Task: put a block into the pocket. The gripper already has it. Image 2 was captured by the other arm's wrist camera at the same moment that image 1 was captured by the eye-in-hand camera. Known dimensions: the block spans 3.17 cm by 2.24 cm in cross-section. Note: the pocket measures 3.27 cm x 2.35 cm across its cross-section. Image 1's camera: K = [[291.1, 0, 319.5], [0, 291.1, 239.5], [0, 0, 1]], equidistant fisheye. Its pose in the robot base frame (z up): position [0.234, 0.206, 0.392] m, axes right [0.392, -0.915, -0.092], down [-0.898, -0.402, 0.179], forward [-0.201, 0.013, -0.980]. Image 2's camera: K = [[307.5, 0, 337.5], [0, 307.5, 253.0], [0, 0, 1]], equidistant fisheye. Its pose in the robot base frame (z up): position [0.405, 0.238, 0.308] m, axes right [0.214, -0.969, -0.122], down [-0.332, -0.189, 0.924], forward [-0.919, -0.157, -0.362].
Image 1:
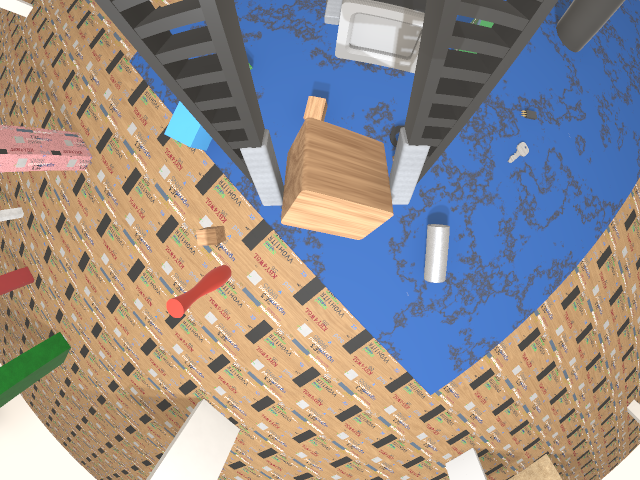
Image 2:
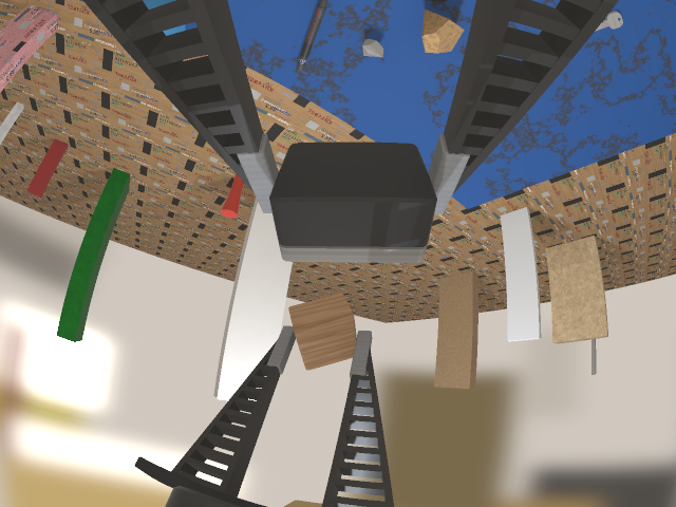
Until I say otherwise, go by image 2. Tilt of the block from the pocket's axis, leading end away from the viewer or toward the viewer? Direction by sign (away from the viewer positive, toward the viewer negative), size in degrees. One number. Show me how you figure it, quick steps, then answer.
Leading end at (320, 312)
30 mm back along its center line: (327, 348)
If it were straight, that would be at (323, 339)
The difference has a component of 10.0 px toward the viewer
At about 1.45 px/mm, that's 10.0 / 1.45 = 6.9 mm
Its rear end leans asin(6.9 / 30) = 13° that way, so its leading end points away from the viewer
Answer: 13

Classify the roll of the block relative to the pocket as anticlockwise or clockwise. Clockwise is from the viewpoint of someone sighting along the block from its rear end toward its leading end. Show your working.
Across its leading end, its midline runs from (291, 320) to (348, 304)
Matched to the pocket, that would run from (291, 313) to (350, 311)
So it's rolled about 19° clockwise
Answer: Clockwise

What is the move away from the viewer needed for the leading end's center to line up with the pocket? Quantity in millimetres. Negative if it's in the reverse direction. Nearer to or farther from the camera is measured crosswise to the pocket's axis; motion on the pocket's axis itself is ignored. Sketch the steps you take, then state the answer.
Image 2: leading end at (320, 312), pocket at (353, 224)
Image 1: leading end at (335, 148), pocket at (384, 39)
Let g be the gap along the axis, d the offset away from image 2's camera, and s the offset to the right in image 2
s ≈ -16.2 mm
In image 2 it looks 46.2 mm out along the axis: 0.77 g - 0.64 d - 0.06 s = 46.2
In image 1 it looks 41.5 mm out along the axis: 0.61 g + 0.76 d + 0.25 s = 41.5
Solving: g = 65.1 mm, d = 7.7 mm
Answer: -7.7

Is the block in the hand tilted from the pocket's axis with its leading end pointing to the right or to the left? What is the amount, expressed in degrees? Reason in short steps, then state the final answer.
Leading end at (320, 312)
30 mm back along its center line: (327, 348)
If it were straight, that would be at (323, 339)
The difference has a component of 3.9 px to the right
At about 1.67 px/mm, that's 3.9 / 1.67 = 2.3 mm
Its rear end leans asin(2.3 / 30) = 4° that way, so its leading end points to the left
Answer: Left, 4°

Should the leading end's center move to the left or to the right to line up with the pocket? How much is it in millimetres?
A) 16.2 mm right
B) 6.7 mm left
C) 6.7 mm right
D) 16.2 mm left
A

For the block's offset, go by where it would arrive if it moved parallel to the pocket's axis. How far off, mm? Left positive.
16.2 mm

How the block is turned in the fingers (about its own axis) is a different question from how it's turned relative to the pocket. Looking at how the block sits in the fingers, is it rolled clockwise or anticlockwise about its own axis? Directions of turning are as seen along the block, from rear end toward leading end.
Clockwise

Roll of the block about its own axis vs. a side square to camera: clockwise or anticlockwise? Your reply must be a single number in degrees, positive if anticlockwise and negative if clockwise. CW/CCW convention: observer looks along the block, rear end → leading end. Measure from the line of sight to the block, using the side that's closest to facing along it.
-5
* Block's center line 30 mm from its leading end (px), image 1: (335, 216)
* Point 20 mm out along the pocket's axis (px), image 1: (384, 65)
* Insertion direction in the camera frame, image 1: [0.13, -0.97, 0.21]
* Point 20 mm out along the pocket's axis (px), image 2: (352, 263)
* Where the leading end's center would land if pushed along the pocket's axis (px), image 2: (308, 213)
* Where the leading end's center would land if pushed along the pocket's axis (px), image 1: (348, 42)
